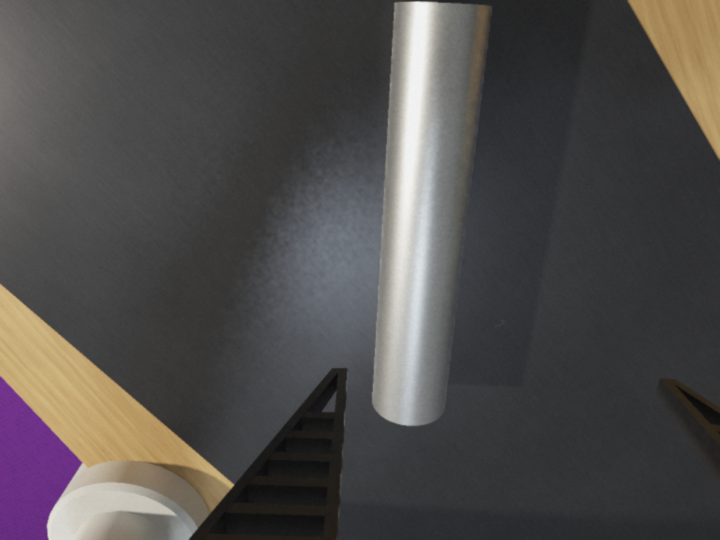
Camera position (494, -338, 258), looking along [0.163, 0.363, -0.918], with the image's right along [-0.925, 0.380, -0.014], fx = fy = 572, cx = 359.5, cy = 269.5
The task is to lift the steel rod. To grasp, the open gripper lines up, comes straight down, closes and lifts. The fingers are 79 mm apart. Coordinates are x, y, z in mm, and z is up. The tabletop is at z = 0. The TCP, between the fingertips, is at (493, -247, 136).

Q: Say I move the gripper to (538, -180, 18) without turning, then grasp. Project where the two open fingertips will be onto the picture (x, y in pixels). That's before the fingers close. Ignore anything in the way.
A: (324, 374) and (482, 380)

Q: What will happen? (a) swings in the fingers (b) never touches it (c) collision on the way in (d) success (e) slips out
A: a
